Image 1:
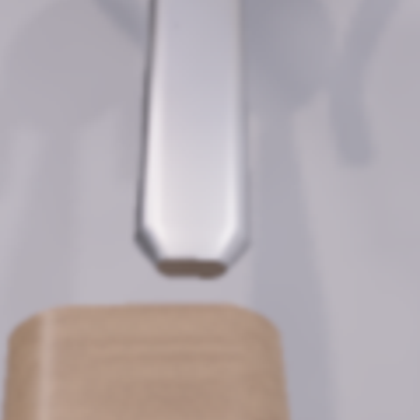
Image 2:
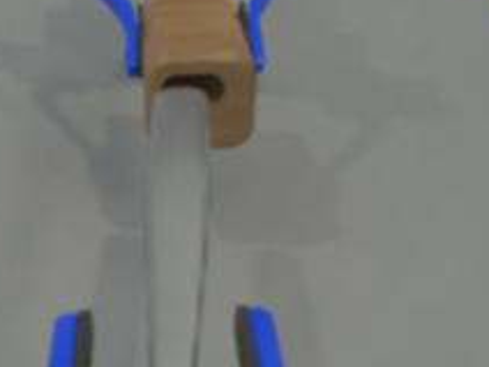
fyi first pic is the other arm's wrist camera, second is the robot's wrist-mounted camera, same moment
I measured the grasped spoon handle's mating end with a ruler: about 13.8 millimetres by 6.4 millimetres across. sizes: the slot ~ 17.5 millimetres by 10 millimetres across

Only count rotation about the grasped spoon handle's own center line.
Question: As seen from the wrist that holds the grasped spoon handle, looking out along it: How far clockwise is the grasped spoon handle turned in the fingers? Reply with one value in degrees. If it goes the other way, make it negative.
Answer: -1
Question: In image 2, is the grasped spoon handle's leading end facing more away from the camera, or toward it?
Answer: away
